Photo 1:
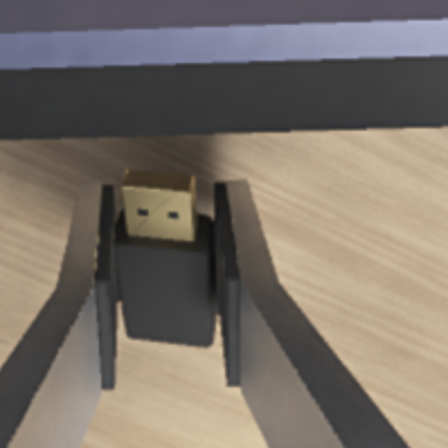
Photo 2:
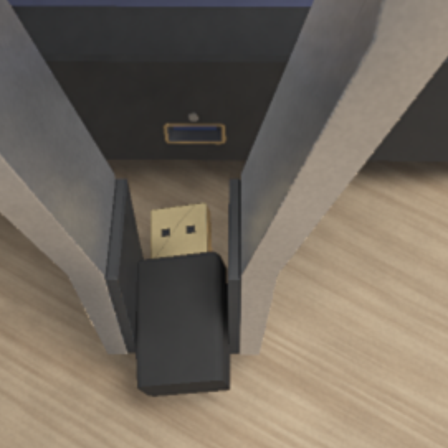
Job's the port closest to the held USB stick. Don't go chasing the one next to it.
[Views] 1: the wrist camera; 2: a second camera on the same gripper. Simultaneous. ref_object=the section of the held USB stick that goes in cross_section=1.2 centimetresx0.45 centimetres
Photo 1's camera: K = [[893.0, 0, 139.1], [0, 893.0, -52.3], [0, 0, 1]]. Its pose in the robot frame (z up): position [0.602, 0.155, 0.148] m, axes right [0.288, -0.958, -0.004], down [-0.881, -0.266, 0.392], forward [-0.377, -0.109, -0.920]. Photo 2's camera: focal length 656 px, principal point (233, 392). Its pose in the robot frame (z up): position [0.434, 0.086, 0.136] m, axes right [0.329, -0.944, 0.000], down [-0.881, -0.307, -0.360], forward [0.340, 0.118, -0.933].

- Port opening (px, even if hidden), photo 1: (168, 66)
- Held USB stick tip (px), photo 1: (157, 180)
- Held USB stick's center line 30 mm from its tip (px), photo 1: (169, 294)
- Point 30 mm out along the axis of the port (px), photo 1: (172, 213)
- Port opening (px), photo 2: (195, 133)
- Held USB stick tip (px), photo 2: (180, 211)
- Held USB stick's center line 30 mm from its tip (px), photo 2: (183, 348)
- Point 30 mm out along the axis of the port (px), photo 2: (191, 248)
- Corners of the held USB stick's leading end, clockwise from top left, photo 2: (149, 209), (206, 201), (211, 212), (156, 219)
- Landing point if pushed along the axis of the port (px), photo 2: (184, 129)
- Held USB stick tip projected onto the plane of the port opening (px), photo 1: (153, 71)

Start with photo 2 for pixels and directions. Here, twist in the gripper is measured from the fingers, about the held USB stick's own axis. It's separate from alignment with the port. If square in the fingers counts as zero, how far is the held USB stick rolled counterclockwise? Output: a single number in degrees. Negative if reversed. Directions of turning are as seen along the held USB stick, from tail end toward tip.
11

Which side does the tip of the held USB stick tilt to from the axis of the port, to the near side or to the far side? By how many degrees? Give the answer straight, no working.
Near side, 8°

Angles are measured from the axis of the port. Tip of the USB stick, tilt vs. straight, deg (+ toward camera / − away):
8°

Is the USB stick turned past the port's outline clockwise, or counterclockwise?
counterclockwise

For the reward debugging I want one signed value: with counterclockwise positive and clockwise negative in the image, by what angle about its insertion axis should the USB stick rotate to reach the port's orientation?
-11°

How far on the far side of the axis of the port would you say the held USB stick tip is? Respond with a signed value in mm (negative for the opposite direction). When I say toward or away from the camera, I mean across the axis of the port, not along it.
-1.2

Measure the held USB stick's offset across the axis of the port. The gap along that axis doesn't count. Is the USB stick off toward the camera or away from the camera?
toward the camera

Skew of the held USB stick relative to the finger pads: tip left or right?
Left

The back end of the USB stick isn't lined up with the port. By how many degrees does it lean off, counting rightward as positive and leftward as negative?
+3°

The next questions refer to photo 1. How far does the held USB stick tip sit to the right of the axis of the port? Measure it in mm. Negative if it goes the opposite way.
-2.3
